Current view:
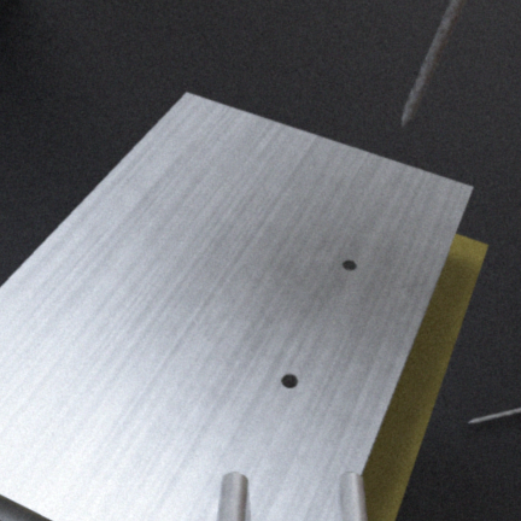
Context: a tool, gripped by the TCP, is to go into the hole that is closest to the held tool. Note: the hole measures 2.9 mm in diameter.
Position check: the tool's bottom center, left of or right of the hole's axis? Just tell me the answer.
Right
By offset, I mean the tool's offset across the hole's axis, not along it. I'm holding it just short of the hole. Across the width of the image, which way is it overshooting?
To the right.
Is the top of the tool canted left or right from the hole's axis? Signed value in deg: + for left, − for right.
-9
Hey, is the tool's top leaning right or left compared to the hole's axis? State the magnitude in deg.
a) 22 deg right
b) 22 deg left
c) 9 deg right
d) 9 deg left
c
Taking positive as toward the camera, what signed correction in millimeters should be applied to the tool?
-3 mm
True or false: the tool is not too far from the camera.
True
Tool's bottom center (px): (402, 126)
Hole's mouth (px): (349, 265)
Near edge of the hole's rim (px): (348, 270)
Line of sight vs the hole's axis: 41 deg
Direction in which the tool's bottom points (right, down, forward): [-0.22, 0.59, 0.78]
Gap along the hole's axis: 3.9 cm
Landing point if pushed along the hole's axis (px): (366, 280)
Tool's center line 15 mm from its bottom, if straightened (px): (422, 41)
